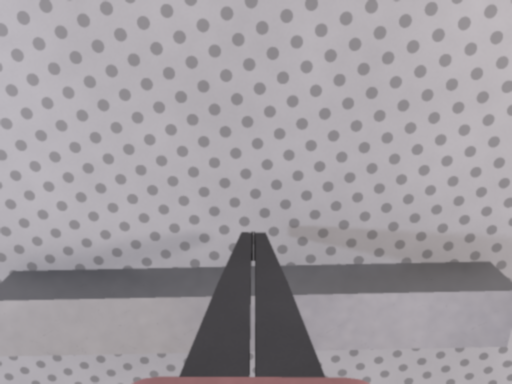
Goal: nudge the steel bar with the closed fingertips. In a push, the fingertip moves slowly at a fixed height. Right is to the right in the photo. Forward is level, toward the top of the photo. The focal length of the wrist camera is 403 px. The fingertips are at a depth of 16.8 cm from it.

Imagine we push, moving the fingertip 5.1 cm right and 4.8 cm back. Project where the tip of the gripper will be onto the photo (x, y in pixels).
[366, 330]

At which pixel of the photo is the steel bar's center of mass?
[251, 307]

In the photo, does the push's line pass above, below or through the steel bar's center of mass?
Above it

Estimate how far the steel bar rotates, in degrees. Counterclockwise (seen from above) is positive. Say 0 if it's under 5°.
-15
